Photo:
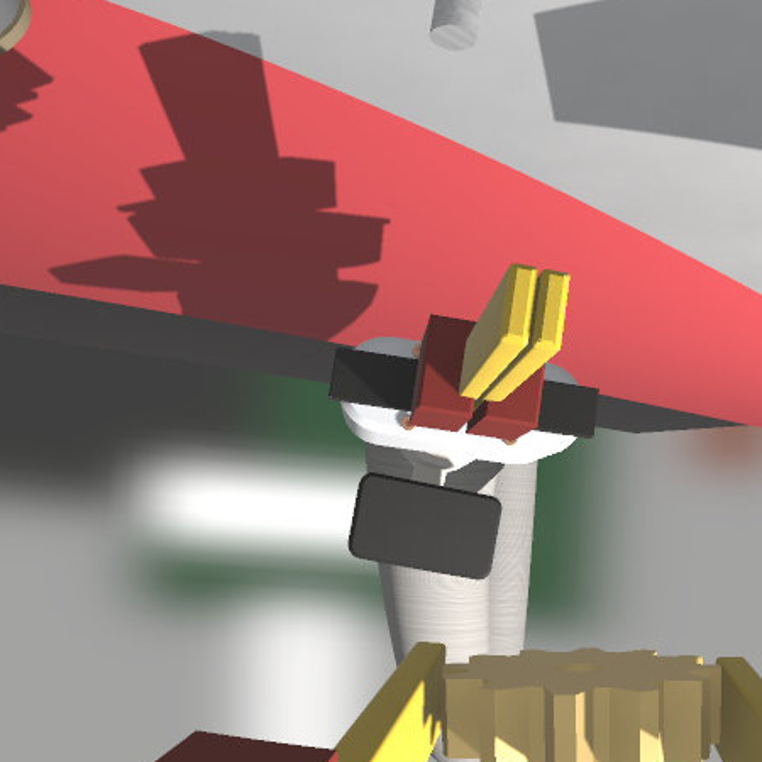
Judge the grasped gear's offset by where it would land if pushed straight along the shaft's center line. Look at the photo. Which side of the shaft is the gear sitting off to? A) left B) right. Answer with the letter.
B

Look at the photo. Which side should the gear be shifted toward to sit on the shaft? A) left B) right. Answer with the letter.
A

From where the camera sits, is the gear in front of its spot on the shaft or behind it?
behind

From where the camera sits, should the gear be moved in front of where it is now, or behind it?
in front

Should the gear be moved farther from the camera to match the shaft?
No

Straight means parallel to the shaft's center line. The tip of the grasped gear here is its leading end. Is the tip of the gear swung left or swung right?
It's swung left.

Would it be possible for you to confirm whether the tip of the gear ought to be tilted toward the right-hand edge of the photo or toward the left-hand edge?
It ought to be tilted toward the right-hand edge.

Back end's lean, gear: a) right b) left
a
